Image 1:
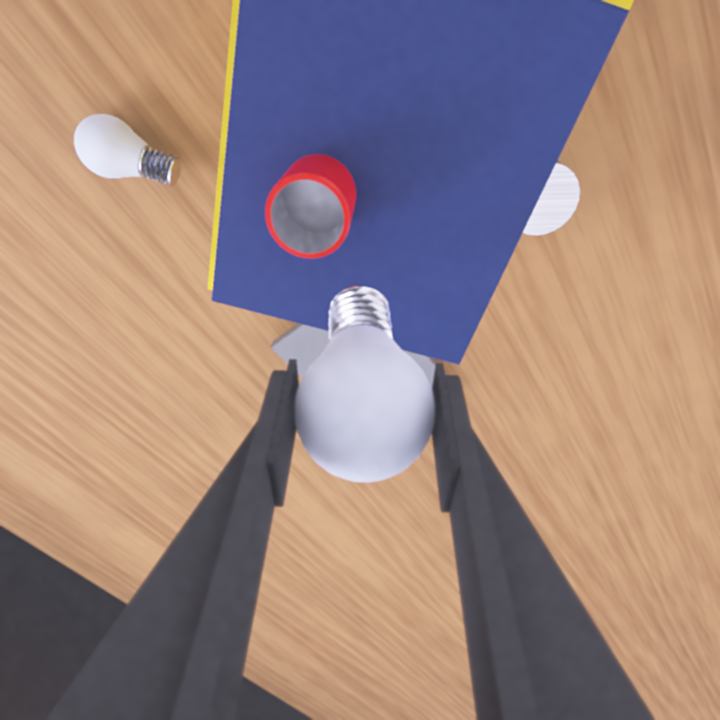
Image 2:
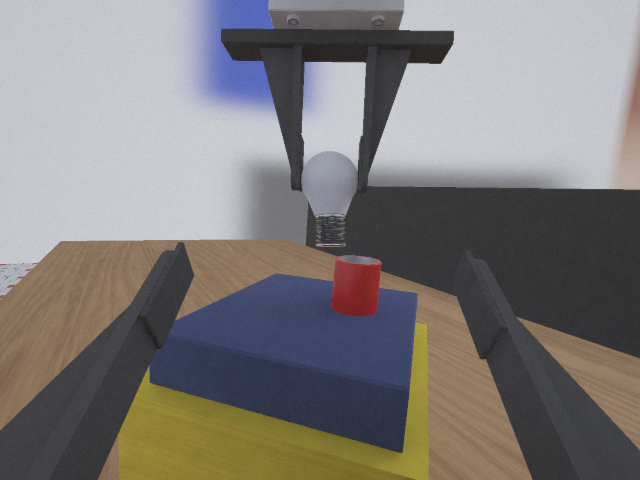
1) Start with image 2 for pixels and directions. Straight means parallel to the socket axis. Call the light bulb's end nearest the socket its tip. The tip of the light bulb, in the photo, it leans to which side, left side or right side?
right
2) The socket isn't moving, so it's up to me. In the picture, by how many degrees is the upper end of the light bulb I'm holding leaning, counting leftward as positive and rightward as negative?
6°
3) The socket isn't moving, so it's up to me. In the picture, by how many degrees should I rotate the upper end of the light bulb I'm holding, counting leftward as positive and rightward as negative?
-6°
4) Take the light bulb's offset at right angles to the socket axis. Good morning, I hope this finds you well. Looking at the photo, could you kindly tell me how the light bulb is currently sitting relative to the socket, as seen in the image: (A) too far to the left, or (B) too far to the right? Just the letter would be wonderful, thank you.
A
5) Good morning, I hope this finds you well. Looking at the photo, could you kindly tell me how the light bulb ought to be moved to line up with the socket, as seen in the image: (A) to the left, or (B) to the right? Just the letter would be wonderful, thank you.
B
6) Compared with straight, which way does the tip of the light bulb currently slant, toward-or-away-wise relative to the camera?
Toward the camera
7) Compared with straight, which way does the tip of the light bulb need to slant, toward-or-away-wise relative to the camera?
Away from the camera
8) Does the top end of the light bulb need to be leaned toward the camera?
Yes
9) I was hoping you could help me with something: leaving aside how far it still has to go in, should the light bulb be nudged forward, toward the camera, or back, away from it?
forward
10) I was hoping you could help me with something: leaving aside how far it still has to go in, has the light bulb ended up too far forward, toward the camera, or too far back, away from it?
back
